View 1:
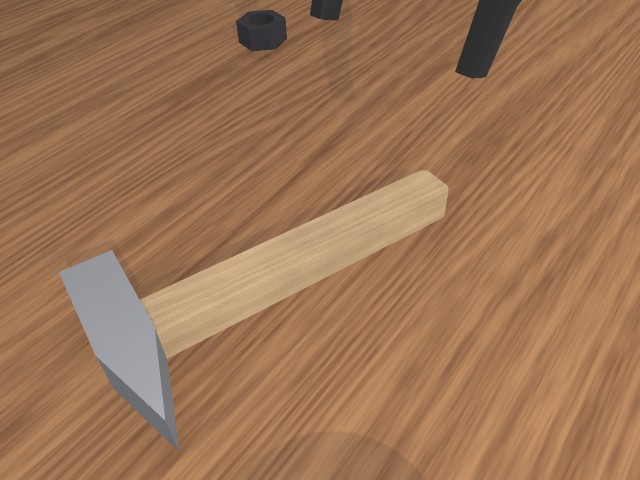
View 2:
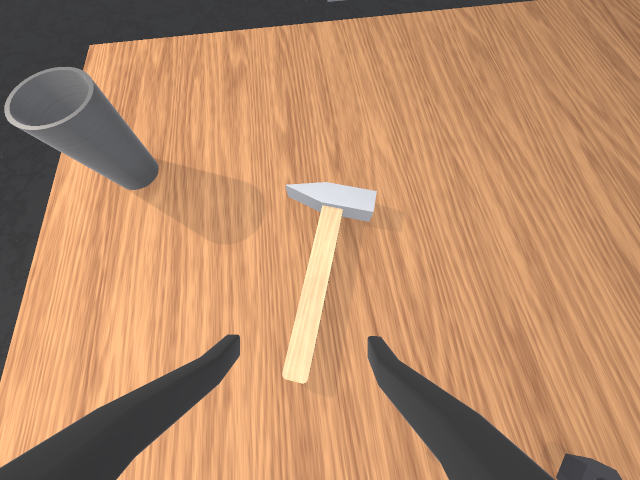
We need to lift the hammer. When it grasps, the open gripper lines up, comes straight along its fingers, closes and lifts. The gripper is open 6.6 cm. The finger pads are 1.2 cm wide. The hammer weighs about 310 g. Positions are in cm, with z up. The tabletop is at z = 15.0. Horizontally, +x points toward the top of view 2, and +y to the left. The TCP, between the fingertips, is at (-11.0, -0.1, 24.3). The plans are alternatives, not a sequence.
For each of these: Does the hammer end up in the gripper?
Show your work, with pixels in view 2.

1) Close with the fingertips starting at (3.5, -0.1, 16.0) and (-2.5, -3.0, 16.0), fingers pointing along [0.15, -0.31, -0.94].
Open fingertips: (312, 189) and (343, 243)
Their height above the table: 1.0 cm
Way in: a finger hits the hammer at (300, 184).
Answer: No.

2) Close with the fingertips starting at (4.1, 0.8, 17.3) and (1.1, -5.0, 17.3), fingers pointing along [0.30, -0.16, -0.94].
Open fingertips: (302, 176) and (364, 203)
Their height above the table: 2.3 cm
Way in: a finger hits the hammer at (365, 210).
Answer: No.

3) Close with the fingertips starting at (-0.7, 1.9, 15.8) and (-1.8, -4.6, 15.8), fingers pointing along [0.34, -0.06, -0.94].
Open fingertips: (292, 227) and (359, 237)
Their height above the table: 0.8 cm
Way in: clear.
The fingers overlap it by 1.2 cm from their tips.
Width at the pads: 2.0 cm
Once gripped, the pads press on it head-on.
Weight: about 310 g
Center of mass: (335, 208)
The pads can hold that.
Answer: Yes.

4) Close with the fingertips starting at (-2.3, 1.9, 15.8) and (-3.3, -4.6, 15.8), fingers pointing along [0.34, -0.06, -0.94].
Open fingertips: (290, 242) and (359, 252)
Their height above the table: 0.8 cm
Way in: clear.
The fingers overlap it by 1.2 cm from their tips.
Width at the pads: 2.0 cm
Once gripped, the pads press on it head-on.
Weight: about 310 g
Center of mass: (335, 208)
The pads can hold that.
Answer: Yes.
